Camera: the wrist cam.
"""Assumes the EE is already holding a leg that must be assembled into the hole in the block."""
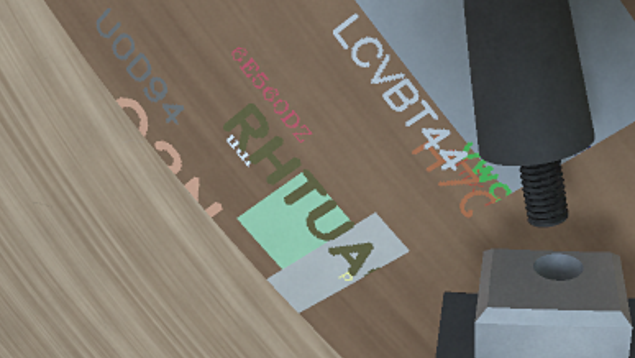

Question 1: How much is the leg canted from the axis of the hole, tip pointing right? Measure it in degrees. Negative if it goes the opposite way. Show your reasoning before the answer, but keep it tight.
Tip at (548, 218)
30 mm back along its center line: (529, 96)
If it were straight, that would be at (554, 99)
The difference has a component of 25.5 px left
At about 4.53 px/mm, that's 25.5 / 4.53 = 5.6 mm
Its back end leans asin(5.6 / 30) = 11° that way, so its tip points right
Answer: 11
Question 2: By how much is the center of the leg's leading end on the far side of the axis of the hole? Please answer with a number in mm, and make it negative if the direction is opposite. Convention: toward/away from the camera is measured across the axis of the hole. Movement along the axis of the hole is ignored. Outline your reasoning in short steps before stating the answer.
Tip at (548, 218), hole at (558, 266)
Gap along the axis ≈ 5.3 mm
Pushed straight in, it lands at (547, 238)
Its miss has a component of 28.0 px farther from the camera
Scale that way ≈ 2.26 px/mm
Offset = 28.0 / 2.26 = 12.4 mm
Answer: 12.4
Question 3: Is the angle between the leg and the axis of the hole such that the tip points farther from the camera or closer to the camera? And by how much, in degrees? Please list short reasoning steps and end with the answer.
If it were straight, the leg would be seen about 61° from end-on
It's seen about 65° from end-on
Its back end leans 65 - 61 = 4° farther from the camera, so its tip points closer to the camera
Answer: Closer, 4 degrees
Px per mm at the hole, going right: 4.5
